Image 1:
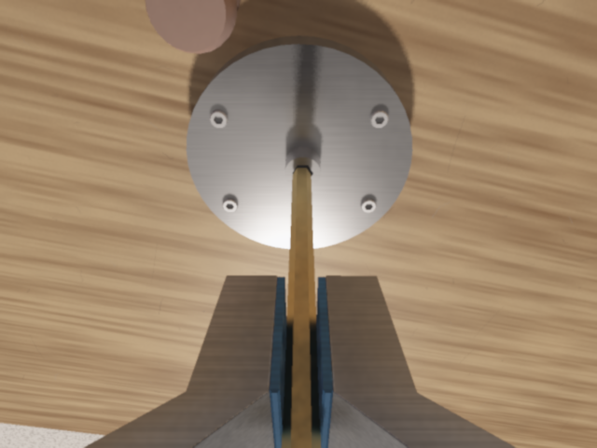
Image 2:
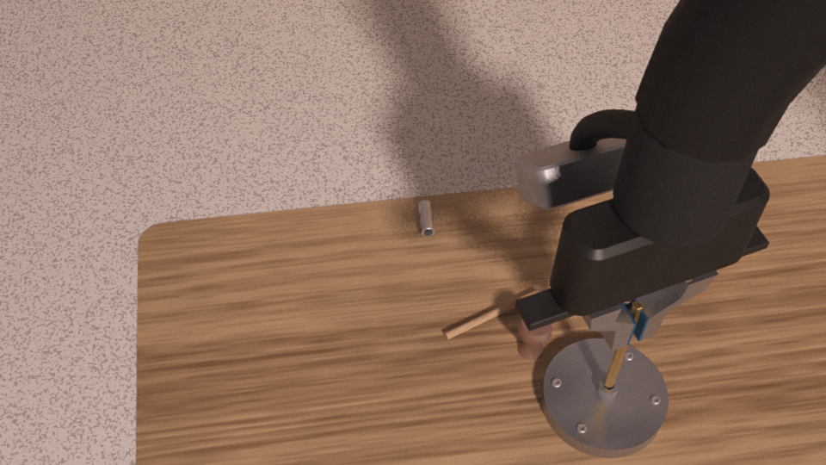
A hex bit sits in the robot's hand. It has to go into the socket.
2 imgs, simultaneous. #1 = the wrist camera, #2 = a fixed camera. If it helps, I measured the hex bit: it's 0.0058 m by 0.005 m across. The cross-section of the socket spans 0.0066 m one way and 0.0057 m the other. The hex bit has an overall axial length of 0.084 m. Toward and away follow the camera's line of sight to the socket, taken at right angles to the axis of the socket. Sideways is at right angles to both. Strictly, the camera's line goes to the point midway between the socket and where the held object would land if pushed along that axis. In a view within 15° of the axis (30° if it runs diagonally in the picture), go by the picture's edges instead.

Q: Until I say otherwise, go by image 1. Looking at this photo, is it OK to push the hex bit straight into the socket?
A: Yes. It's lined up and straight, so guide it straight in.
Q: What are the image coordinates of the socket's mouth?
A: (302, 173)
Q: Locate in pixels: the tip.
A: (301, 174)
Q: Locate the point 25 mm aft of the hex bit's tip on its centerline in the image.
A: (301, 223)
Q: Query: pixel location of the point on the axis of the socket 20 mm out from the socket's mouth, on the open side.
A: (302, 210)
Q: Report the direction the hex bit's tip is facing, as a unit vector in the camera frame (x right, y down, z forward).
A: [0.01, -0.60, 0.80]
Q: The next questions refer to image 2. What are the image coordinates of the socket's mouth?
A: (609, 385)
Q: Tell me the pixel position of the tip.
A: (608, 384)
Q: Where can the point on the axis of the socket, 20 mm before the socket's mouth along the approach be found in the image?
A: (615, 367)
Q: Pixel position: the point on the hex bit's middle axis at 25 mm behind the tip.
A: (616, 362)
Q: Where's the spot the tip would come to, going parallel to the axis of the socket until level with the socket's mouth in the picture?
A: (608, 384)
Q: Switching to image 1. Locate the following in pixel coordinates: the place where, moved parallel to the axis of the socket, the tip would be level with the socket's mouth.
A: (301, 172)
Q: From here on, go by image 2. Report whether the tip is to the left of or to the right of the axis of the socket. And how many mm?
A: 0.3 mm left
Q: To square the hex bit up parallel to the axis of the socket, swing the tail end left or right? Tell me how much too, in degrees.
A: 0 degrees
